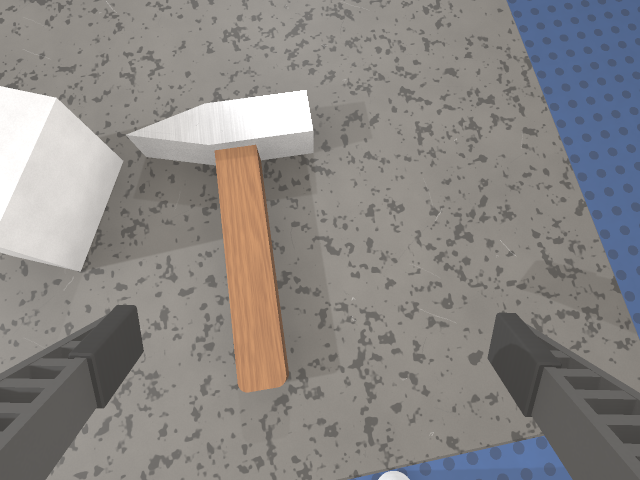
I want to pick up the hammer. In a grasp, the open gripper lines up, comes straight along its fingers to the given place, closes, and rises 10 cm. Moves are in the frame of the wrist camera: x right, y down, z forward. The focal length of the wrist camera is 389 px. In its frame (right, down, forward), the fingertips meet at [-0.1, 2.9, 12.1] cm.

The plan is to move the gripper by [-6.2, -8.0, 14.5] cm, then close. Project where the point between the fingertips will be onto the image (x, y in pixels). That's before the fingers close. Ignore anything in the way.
[228, 165]

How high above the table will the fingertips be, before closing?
1.5 cm

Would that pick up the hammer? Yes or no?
Yes

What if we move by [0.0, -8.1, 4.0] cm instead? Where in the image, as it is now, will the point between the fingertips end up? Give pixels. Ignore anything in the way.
[317, 113]

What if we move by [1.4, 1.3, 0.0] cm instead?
[361, 372]

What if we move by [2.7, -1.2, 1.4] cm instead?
[395, 287]

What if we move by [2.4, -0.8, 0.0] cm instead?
[394, 306]

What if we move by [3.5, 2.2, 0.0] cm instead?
[428, 402]

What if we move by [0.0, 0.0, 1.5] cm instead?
[316, 322]

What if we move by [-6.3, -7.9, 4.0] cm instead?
[164, 119]
